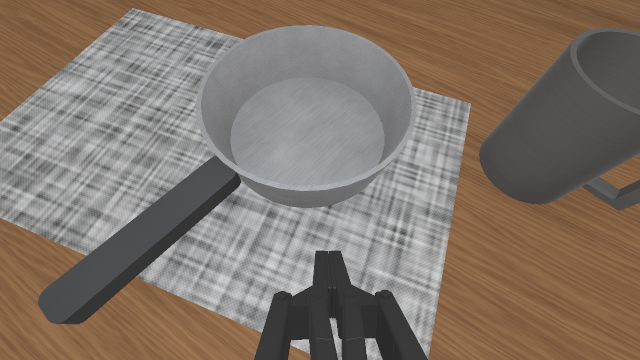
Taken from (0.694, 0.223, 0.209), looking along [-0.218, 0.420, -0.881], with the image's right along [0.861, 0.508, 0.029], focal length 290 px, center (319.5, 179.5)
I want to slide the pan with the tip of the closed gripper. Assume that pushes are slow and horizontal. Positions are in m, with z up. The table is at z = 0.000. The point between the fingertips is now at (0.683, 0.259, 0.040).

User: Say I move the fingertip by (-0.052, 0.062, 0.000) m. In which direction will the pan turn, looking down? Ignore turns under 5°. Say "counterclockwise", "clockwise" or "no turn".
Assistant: no turn

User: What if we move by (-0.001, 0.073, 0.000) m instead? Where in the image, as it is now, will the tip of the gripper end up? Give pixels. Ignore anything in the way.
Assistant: (379, 169)

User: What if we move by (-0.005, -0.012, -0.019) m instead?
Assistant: (308, 283)

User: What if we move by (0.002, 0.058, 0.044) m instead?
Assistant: (390, 151)

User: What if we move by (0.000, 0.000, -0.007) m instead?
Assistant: (327, 266)

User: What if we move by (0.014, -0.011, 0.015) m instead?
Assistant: (341, 291)

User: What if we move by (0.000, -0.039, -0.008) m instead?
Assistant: (290, 330)

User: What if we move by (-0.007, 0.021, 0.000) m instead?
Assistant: (335, 228)
